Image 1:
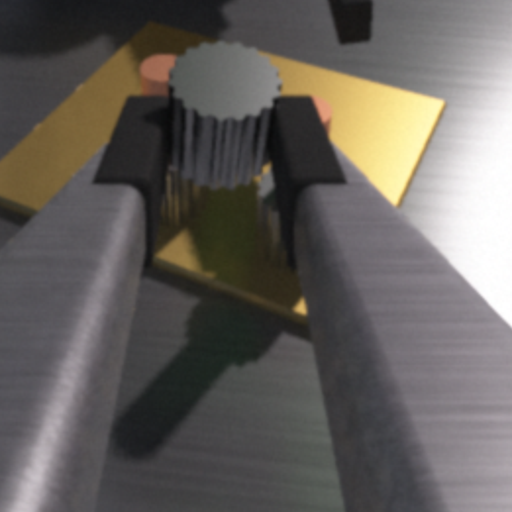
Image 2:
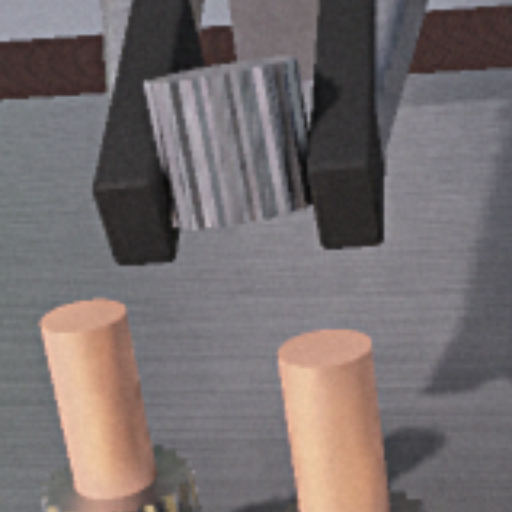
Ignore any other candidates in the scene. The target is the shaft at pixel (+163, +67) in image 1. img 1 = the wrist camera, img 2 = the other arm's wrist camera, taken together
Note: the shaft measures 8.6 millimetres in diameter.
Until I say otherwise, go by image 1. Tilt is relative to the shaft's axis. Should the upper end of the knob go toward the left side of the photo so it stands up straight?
Yes
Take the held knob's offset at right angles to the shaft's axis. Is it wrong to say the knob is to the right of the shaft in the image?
No
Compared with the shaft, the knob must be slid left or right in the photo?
Left
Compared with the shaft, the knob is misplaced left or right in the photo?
Right
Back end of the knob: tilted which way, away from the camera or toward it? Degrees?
Toward the camera, 8°
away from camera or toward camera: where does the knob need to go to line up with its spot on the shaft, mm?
away from camera, 29 mm
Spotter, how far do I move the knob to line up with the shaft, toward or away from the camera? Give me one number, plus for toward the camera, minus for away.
-29 mm
